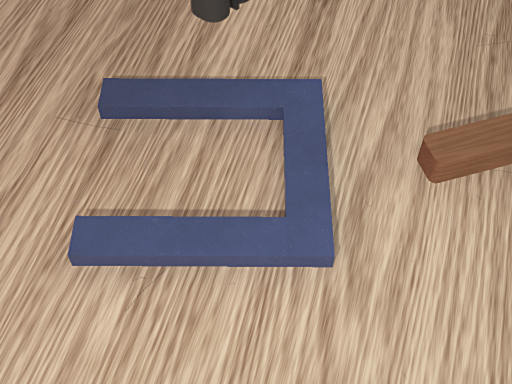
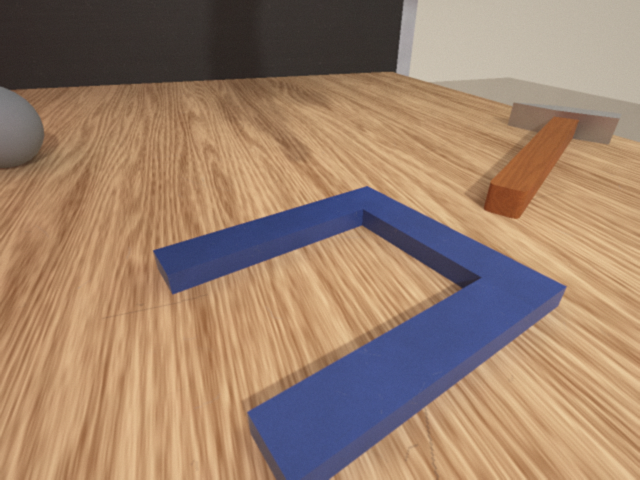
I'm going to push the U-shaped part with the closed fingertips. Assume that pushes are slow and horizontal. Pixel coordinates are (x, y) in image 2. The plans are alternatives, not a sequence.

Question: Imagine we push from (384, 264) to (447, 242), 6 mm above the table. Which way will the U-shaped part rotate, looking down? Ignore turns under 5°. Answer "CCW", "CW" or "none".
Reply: none

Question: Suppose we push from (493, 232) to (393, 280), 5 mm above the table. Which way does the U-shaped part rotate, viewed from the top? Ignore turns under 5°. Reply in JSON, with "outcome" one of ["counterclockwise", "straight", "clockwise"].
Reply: {"outcome": "clockwise"}

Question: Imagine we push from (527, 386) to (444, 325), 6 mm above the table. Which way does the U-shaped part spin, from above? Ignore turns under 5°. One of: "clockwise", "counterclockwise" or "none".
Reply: none

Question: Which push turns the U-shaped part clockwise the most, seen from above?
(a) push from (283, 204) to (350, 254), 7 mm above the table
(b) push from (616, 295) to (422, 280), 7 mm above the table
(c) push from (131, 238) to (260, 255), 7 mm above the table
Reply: (b)

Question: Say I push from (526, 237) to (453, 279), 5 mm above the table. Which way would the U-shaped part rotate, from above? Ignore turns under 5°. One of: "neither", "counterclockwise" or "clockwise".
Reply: clockwise
